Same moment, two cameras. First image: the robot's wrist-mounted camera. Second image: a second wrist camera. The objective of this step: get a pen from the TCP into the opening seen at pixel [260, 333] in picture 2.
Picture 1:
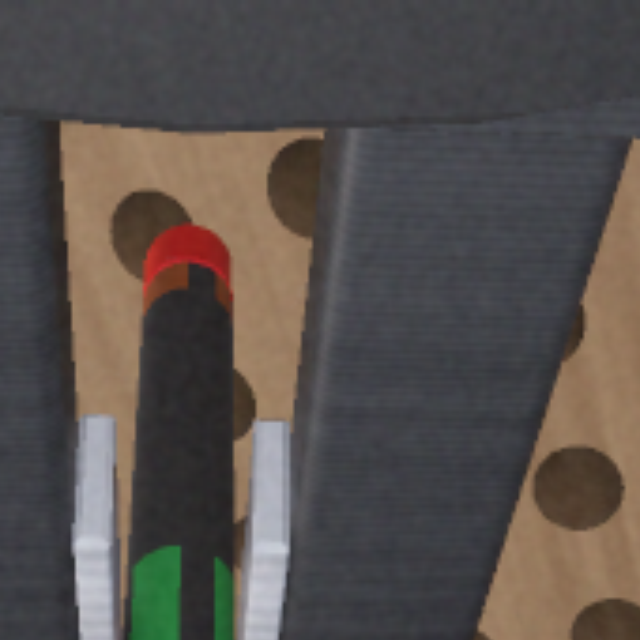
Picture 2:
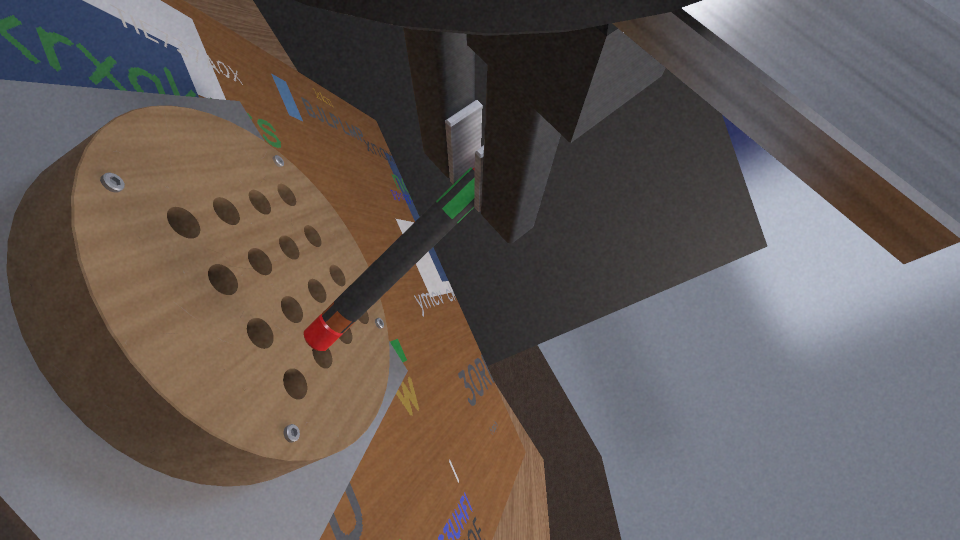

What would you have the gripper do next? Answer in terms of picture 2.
Tilt the pen's rear end 17° toward the bottom of the picture and 8° to the near side, pivoting on its leading end. Move the pen 10.0 mm toward the top of the picture and 1.5 mm to the near side. Then slide it straight in.
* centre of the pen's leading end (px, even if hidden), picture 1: (188, 263)
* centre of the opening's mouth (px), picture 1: (313, 189)
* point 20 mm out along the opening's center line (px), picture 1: (259, 260)
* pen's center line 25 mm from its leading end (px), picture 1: (185, 384)
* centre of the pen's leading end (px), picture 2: (313, 342)
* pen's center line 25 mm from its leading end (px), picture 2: (368, 288)
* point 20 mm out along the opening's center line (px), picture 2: (309, 307)
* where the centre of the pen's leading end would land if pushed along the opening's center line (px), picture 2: (278, 359)
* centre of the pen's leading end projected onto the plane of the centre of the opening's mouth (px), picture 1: (230, 213)
